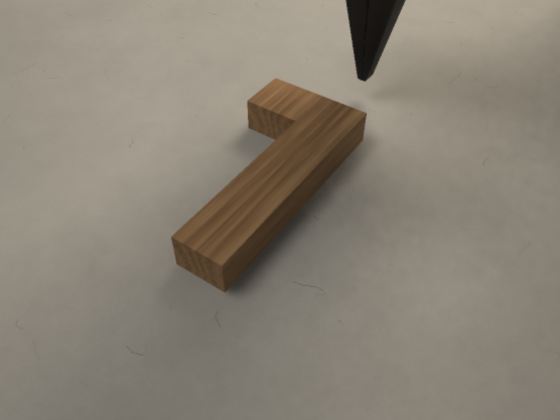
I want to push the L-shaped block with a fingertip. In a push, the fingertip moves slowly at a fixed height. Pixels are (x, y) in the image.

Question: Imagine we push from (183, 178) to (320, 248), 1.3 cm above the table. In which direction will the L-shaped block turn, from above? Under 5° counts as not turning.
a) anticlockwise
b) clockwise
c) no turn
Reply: a
